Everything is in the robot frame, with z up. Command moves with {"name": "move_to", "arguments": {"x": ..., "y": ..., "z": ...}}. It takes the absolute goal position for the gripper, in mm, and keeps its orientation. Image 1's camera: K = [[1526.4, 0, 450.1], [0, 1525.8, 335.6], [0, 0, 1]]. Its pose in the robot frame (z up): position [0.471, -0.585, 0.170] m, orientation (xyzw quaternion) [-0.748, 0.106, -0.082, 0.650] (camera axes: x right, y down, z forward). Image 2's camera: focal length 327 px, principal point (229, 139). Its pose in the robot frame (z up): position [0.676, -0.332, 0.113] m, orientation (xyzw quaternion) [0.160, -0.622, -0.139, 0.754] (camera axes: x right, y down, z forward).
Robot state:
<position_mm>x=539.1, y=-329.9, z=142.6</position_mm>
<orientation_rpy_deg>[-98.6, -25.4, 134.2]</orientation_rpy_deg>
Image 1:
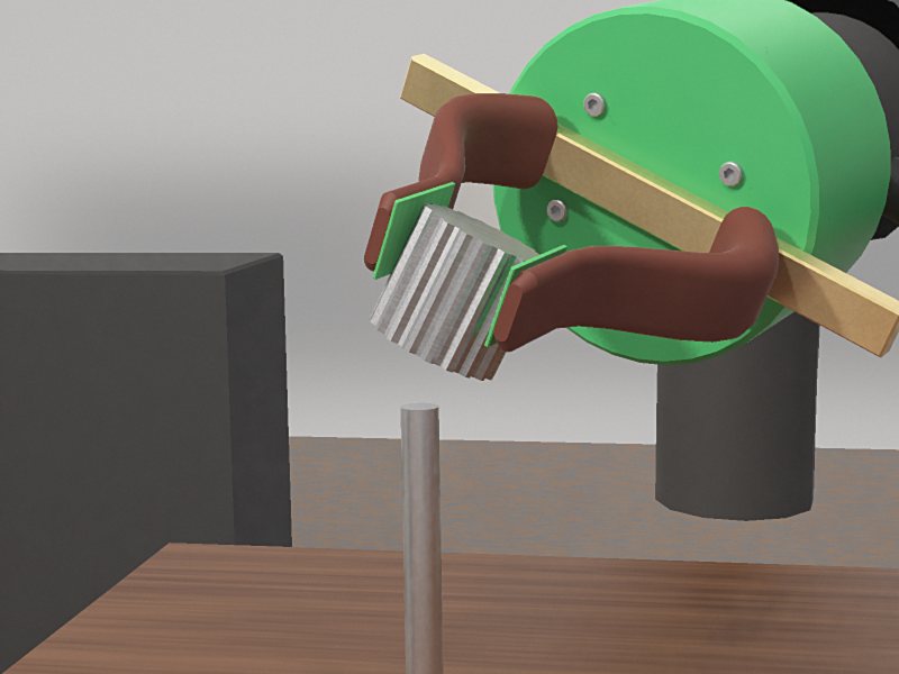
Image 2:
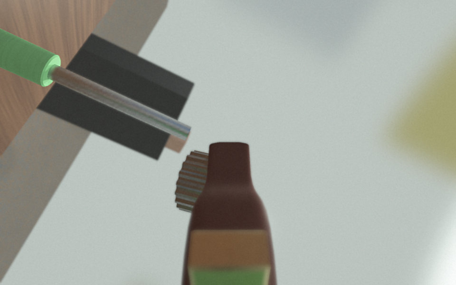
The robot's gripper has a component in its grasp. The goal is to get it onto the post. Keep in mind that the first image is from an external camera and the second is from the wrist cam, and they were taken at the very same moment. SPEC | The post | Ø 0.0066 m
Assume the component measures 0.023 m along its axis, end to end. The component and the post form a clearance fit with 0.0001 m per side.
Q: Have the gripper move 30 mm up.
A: {"name": "move_to", "arguments": {"x": 539.1, "y": -329.9, "z": 172.6}}
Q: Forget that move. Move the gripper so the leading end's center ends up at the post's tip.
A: {"name": "move_to", "arguments": {"x": 532.2, "y": -347.5, "z": 135.3}}
